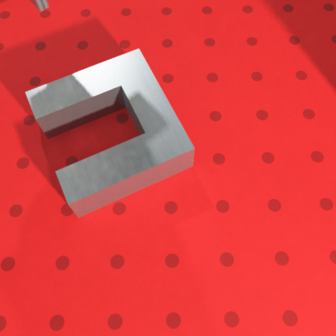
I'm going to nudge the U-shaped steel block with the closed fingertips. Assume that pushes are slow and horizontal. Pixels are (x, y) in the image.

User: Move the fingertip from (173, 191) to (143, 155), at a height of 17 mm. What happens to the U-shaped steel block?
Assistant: It slides along with almost no turn.
